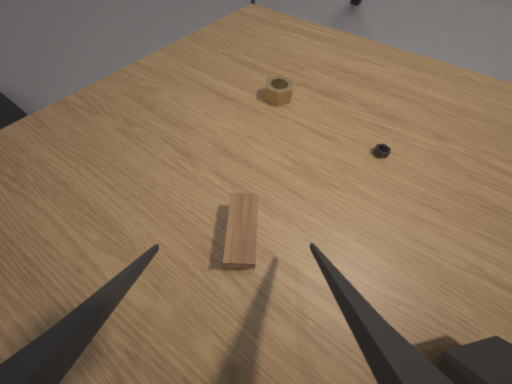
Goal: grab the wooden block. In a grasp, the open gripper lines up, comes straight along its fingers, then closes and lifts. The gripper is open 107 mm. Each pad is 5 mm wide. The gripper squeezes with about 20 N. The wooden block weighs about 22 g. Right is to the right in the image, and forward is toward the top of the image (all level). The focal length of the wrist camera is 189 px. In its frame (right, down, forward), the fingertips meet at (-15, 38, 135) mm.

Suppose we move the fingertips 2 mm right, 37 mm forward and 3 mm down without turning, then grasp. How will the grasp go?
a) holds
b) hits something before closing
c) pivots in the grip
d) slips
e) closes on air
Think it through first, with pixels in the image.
Open fingertips: (174, 201) and (304, 201)
Their height above the table: 35 mm
Way in: clear.
Between the pads: nothing. They close 11 mm to the side of it.
Answer: e

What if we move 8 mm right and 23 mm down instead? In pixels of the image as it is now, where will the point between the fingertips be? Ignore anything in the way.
(247, 253)

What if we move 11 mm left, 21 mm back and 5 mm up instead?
(214, 277)

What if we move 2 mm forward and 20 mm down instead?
(237, 249)

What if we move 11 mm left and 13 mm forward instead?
(220, 228)
